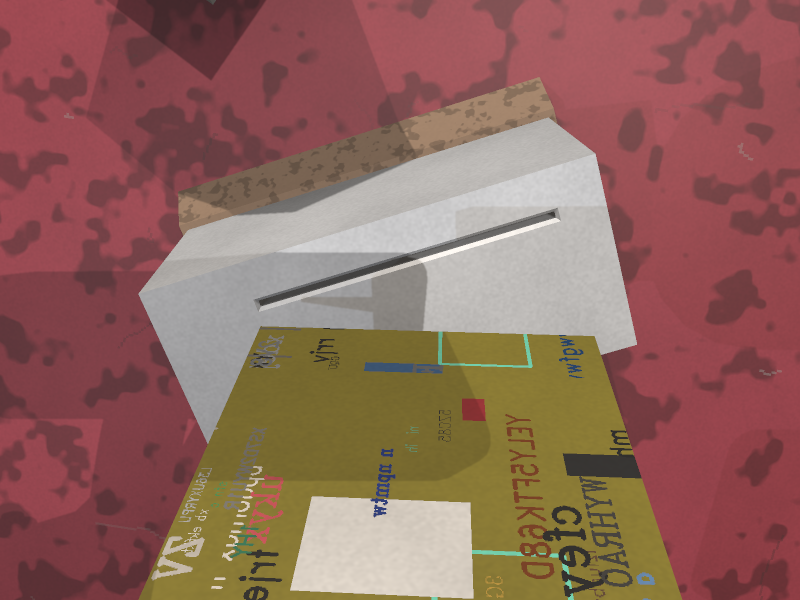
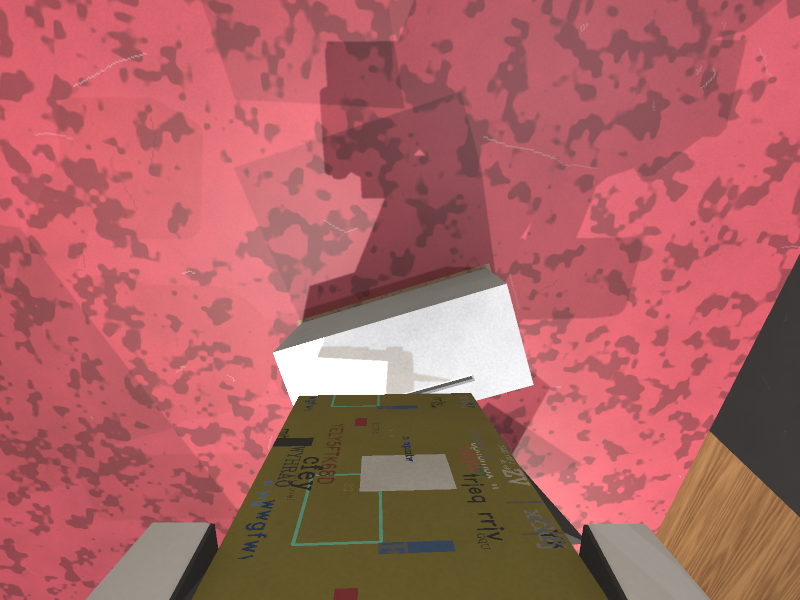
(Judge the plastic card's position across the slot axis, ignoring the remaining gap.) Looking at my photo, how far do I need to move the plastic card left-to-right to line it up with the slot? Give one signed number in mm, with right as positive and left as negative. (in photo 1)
-2.0 mm

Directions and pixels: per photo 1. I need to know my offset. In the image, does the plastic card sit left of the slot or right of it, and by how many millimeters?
Right of it, 2.0 mm

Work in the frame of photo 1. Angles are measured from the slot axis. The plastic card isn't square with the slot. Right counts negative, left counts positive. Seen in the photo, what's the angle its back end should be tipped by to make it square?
-5°

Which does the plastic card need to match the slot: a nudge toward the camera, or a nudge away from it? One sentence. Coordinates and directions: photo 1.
It needs a nudge toward the camera.

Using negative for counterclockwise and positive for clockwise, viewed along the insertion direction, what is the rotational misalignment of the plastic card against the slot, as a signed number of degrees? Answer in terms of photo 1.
+17°

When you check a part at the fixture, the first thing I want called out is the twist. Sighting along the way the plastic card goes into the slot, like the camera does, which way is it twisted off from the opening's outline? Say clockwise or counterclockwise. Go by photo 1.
clockwise

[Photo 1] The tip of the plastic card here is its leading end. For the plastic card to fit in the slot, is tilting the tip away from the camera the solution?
Yes

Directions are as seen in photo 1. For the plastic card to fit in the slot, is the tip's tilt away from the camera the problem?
No

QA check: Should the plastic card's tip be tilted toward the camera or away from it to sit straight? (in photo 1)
The tip should be tilted 4° away from the camera.
